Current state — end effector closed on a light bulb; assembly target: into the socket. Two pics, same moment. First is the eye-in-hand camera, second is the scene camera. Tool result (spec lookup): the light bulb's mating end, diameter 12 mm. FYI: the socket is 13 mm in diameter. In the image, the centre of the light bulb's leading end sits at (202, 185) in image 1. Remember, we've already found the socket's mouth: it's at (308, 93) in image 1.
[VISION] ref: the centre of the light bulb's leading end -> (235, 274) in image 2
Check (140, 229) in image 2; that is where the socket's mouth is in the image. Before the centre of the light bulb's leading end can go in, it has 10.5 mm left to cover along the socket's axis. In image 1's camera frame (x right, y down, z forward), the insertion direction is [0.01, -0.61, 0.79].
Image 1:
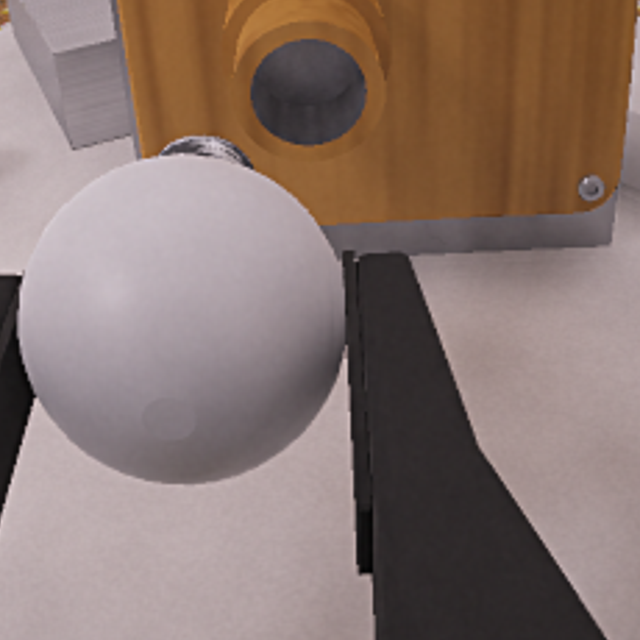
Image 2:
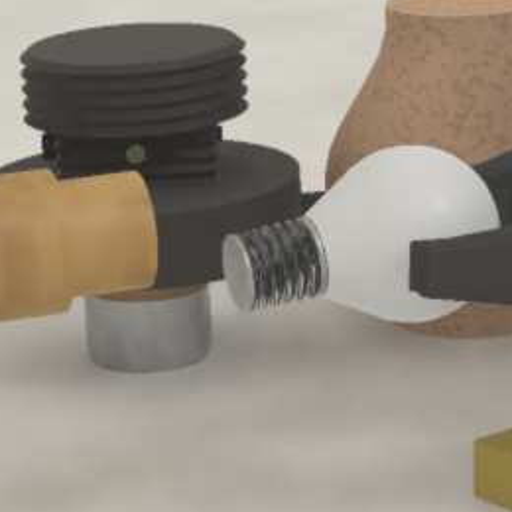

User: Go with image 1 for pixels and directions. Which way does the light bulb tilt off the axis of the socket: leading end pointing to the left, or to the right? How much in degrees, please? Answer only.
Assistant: Left, 0.8°

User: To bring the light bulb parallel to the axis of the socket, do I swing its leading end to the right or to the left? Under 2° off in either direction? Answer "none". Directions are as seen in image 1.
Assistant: none

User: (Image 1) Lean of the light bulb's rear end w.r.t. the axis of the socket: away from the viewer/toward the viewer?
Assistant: Toward

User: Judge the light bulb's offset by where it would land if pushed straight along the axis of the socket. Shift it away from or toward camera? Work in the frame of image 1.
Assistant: Toward

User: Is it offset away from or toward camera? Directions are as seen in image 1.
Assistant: Away
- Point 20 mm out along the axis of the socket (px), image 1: (314, 173)
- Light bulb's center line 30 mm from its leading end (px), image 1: (180, 339)
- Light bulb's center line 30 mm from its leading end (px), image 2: (427, 229)
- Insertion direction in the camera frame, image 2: [-0.97, 0.14, -0.20]
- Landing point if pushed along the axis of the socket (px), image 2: (165, 283)
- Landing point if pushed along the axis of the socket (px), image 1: (209, 143)
